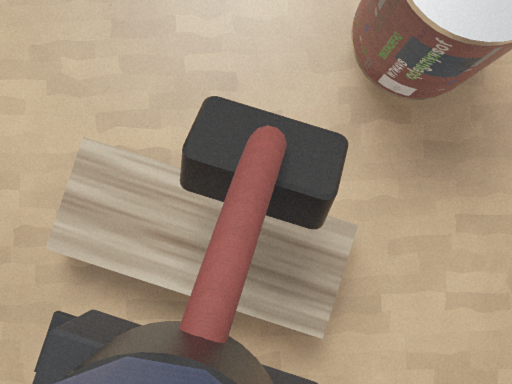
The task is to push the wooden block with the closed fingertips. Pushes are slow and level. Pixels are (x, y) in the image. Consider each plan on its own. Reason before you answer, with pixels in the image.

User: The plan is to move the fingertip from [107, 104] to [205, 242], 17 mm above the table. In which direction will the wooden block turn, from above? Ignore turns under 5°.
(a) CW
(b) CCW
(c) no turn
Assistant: Center of mass: [204, 236]
Looking along the push, its line passes 2 mm right of the center of mass.
The fingertip meets that side 53° from head-on, so it slides along it, and the force ends up right of the center of mass.
That turns it counterclockwise.
Answer: b

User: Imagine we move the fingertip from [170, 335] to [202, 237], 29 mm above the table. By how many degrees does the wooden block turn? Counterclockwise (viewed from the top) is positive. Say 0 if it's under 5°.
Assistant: Center of mass: [204, 236]
The line of the push goes through the center of mass.
That leaves almost no lever to turn it.
Answer: 0

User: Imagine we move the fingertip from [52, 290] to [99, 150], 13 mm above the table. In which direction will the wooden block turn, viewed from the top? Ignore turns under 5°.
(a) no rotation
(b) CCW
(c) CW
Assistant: Center of mass: [204, 236]
Looking along the push, its line passes 69 mm left of the center of mass.
Pushing on the left turns it clockwise.
Answer: c
